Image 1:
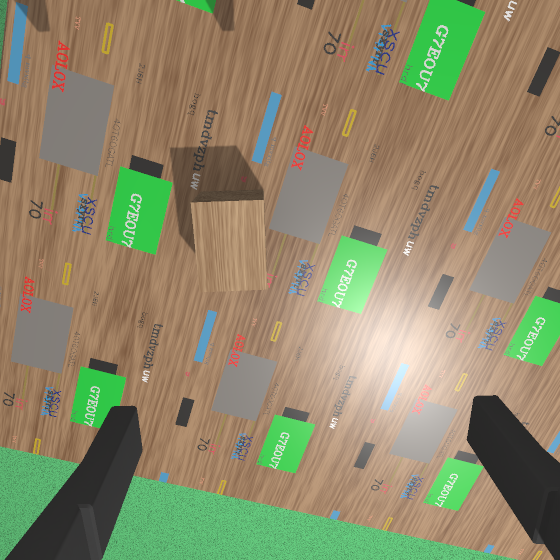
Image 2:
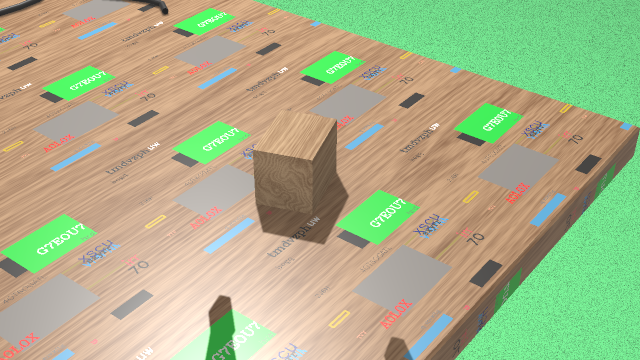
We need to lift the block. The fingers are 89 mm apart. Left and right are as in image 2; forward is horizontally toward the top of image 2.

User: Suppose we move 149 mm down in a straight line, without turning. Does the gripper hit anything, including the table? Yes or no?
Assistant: No
